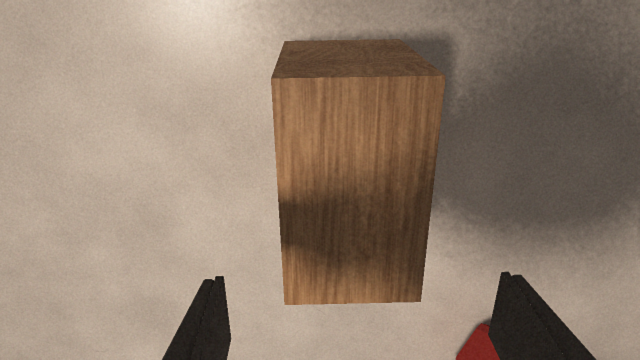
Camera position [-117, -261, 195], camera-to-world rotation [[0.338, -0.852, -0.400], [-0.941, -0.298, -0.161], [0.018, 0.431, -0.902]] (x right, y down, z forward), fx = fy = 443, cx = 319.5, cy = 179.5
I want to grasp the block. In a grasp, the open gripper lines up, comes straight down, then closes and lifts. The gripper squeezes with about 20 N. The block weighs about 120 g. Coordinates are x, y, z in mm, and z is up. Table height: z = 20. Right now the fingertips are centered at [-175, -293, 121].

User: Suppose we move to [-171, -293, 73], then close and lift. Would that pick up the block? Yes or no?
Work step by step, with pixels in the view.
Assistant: Open fingertips: [259, 192] and [444, 190]
Their height above the table: 53 mm
Way in: clear.
The fingers overlap it by 10 mm from their tips.
Width at the pads: 43 mm
Once gripped, the pads press on it head-on.
Weight: about 120 g
Center of mass: [347, 160], 1 mm horizontally from the middle of where it's gripped
The pads can hold that.
Answer: Yes
